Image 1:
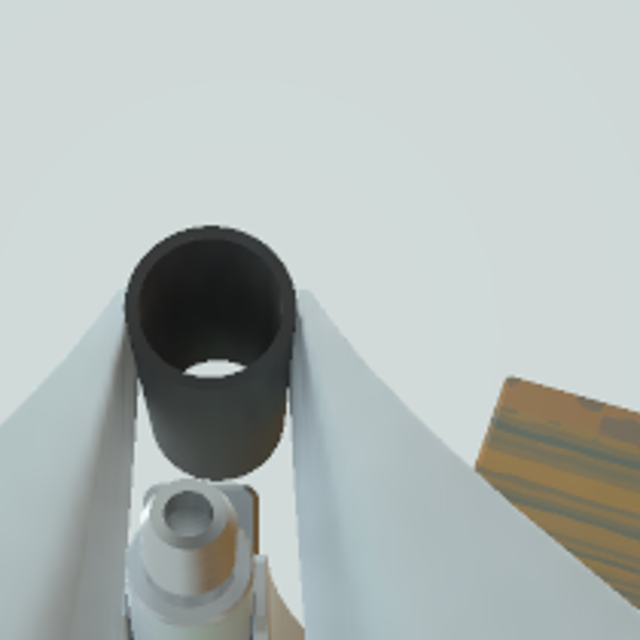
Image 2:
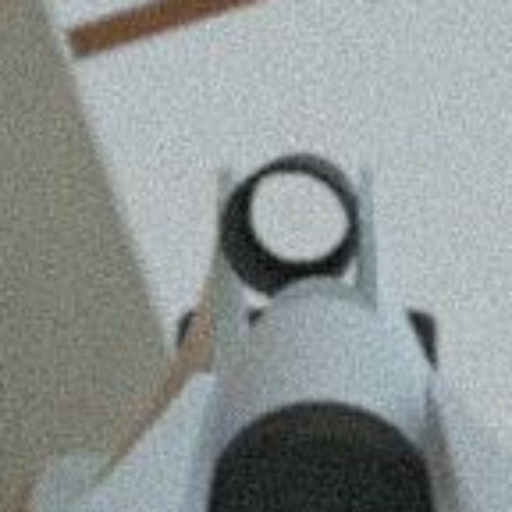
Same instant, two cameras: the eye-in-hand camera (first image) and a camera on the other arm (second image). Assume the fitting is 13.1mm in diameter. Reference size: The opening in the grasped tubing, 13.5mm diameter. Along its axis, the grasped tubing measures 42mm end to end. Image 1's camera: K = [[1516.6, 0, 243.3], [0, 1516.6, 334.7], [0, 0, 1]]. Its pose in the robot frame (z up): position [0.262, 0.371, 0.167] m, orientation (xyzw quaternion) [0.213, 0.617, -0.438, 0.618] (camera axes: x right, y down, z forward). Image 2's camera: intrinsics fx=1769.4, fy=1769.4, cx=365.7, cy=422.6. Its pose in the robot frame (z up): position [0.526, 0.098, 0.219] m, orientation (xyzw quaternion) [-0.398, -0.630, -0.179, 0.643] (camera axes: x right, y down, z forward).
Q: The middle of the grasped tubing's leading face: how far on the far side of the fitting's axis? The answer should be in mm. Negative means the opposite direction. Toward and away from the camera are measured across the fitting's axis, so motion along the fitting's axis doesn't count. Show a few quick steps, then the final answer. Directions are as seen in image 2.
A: Leading end at (289, 232), fitting at (321, 323)
Gap along the axis ≈ 21.9 mm
Pushed straight on, it lands at (285, 299)
Its miss has a component of 23.7 px towards the camera
Scale that way ≈ 9.01 px/mm
Offset = 23.7 / 9.01 = 2.6 mm
Final answer: -2.6
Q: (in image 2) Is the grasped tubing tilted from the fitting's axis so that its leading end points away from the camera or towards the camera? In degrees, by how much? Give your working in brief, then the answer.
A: Leading end at (289, 232)
30 mm back along its center line: (297, 216)
If it were straight, that would be at (293, 160)
The difference has a component of 54.3 px away from the camera
At about 7.37 px/mm, that's 54.3 / 7.37 = 7.4 mm
Its rear end leans asin(7.4 / 30) = 14° that way, so its leading end points towards the camera
Final answer: towards, 14 deg
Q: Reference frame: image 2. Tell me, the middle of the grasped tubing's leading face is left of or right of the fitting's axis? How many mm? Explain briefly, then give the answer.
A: Leading end at (289, 232), fitting at (321, 323)
Gap along the axis ≈ 21.9 mm
Pushed straight on, it lands at (285, 299)
Its miss has a component of 36.7 px left
Scale that way ≈ 9.62 px/mm
Offset = 36.7 / 9.62 = 3.8 mm
Final answer: left, 3.8 mm
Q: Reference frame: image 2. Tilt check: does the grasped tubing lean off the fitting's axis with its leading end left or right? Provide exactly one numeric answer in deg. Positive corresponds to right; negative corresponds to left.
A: -2
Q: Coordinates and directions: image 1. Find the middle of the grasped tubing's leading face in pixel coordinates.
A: (217, 415)
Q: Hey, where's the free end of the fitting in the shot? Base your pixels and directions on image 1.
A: (188, 513)
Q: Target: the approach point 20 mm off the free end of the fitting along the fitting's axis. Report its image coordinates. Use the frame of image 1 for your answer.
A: (186, 443)
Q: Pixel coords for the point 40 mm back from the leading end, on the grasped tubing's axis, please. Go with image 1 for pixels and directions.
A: (210, 312)
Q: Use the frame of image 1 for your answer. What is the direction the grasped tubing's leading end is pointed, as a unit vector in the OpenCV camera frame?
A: [0.00, 0.29, 0.96]
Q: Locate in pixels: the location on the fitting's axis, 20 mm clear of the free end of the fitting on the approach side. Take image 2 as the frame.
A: (321, 260)
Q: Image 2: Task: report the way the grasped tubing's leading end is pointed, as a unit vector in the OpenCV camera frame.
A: [0.00, 0.18, -0.98]
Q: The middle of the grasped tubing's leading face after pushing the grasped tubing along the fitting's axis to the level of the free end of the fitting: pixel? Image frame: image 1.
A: (217, 494)
